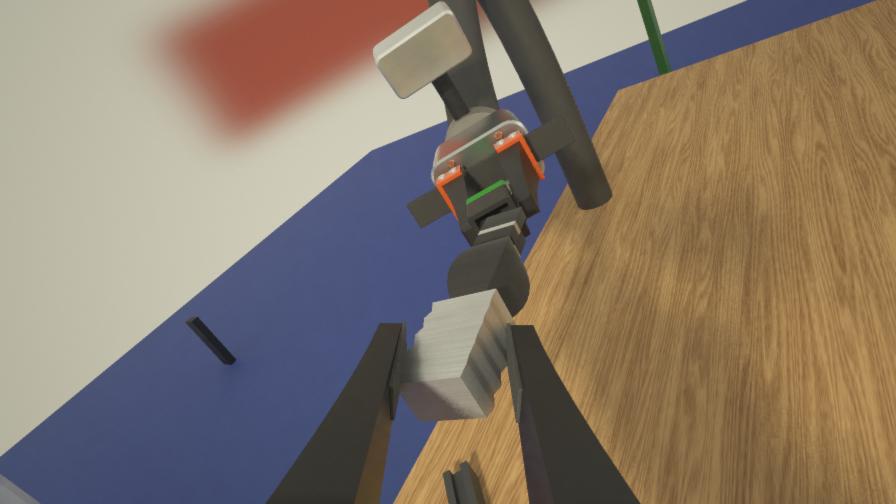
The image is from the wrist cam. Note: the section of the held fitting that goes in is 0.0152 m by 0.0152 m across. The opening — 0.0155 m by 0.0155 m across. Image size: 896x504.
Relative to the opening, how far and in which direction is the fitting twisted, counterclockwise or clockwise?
It's twisted 4° clockwise.
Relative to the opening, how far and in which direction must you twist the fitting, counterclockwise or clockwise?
Twist it 4° counterclockwise.
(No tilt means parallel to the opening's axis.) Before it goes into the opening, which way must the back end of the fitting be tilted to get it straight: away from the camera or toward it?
The back end must be tilted 7° toward the camera.
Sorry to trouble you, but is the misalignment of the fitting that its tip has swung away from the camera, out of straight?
No
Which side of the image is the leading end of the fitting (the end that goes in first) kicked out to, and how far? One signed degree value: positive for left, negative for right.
-21°
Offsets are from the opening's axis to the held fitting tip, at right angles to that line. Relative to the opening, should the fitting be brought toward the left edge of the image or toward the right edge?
It should be brought toward the left edge.
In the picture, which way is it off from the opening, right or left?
right
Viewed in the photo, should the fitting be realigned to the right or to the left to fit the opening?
Left
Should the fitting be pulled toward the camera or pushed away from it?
pushed
